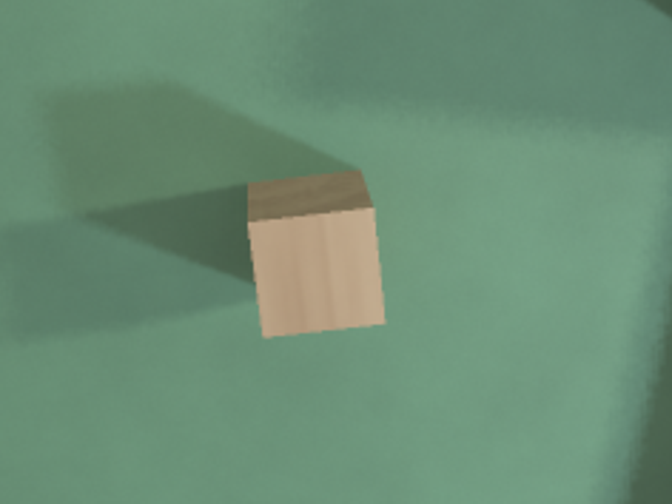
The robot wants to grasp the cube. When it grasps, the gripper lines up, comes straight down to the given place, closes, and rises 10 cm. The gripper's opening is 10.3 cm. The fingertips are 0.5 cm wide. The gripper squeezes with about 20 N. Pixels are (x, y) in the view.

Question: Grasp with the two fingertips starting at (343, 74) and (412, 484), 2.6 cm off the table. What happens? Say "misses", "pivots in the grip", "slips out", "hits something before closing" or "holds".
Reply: slips out
